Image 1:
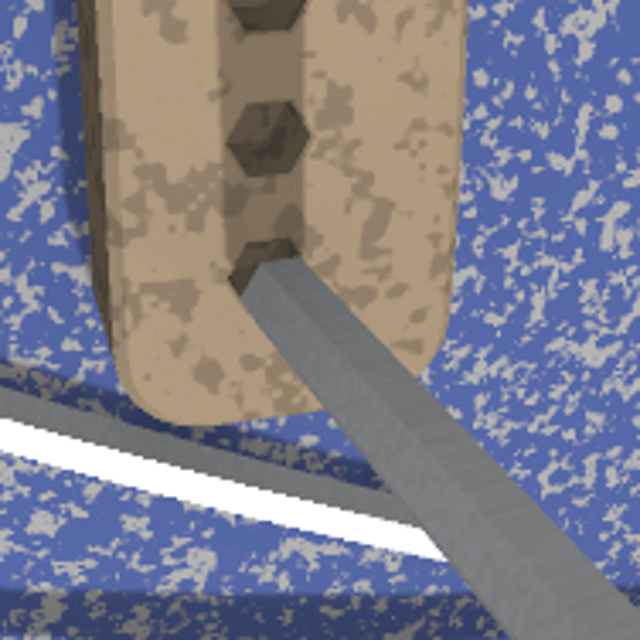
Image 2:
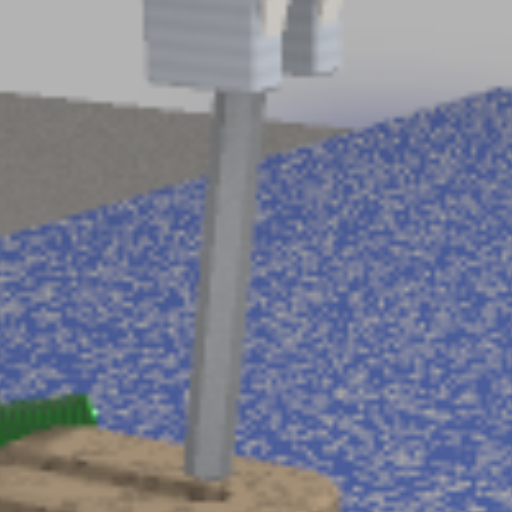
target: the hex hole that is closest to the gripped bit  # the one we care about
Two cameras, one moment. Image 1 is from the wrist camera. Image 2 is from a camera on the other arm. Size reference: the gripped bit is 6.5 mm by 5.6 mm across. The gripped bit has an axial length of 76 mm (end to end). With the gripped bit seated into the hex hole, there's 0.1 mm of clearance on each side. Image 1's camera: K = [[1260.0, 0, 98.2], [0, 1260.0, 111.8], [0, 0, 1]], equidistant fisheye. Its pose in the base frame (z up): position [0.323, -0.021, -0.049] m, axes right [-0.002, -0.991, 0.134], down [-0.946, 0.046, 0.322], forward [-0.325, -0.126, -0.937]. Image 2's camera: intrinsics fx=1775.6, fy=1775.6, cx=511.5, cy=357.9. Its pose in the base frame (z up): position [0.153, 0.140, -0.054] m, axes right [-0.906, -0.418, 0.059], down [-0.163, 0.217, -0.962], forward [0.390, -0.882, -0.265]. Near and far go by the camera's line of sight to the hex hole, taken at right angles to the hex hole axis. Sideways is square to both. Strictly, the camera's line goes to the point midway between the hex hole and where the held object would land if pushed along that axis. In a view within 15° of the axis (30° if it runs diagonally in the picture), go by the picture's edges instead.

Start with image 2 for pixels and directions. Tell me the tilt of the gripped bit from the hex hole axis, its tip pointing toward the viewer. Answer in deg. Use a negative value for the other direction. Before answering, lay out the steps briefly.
If it were straight, the gripped bit would be seen about 71° from end-on
It's seen about 77° from end-on
Its rear end leans 77 - 71 = 6° away from the viewer, so its tip points toward the viewer
So: +6

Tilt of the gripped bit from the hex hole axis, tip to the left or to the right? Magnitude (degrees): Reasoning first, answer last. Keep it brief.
Tip at [207, 476]
30 mm back along its center line: [226, 250]
If it were straight, that would be at [210, 254]
The difference has a component of 16.3 px to the right
At about 7.88 px/mm, that's 16.3 / 7.88 = 2.1 mm
Its rear end leans asin(2.1 / 30) = 4° that way, so its tip points to the left
So: Left, 4 degrees

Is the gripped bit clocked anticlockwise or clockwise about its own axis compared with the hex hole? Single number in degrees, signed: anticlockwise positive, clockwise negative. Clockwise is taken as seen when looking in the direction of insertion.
-1

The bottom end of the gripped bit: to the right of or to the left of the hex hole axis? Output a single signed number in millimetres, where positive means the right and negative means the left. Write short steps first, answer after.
Tip at [207, 476], hex hole at [207, 493]
Gap along the axis ≈ 2.5 mm
Pushed straight in, it lands at [207, 493]
Its miss has a component of 0.2 px to the left
Scale that way ≈ 7.65 px/mm
Offset = 0.2 / 7.65 = 0.0 mm
So: 0.0
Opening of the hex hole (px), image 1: [269, 275]
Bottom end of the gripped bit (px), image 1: [277, 289]
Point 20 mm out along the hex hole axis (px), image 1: [345, 406]
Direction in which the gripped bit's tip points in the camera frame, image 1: [-0.26, -0.31, 0.91]
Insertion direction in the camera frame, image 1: [-0.13, -0.32, 0.94]
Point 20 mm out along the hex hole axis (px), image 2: [209, 348]
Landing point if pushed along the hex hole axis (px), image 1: [269, 275]

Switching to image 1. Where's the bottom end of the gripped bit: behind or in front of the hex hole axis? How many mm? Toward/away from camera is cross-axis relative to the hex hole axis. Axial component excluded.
0.0 mm
